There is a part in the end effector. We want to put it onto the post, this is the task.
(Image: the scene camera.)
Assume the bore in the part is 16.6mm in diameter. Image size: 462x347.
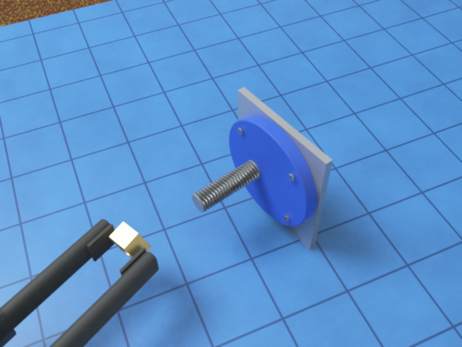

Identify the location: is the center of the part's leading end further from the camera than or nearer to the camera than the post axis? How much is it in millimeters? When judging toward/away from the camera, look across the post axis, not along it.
Hard to tell from this view: probably between 1.0 mm nearer and 10.0 mm further. I'd look again from closer, or from another side.
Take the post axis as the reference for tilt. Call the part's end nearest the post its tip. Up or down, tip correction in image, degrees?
Down 17°
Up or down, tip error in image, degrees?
Up 17°
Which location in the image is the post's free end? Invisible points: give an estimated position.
(197,203)
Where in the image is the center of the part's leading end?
(136,235)
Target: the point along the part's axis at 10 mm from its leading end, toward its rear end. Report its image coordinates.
(126,246)
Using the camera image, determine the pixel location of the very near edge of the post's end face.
(200,202)
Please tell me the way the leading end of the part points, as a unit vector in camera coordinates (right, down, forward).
[0.63, -0.71, 0.31]
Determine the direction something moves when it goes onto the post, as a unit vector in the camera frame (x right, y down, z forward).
[0.79, -0.47, 0.38]
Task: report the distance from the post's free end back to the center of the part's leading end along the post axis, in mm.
48.1
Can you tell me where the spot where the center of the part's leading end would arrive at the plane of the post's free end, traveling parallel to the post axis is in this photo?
(194,200)
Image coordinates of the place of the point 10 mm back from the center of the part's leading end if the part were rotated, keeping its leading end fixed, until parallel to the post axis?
(124,242)
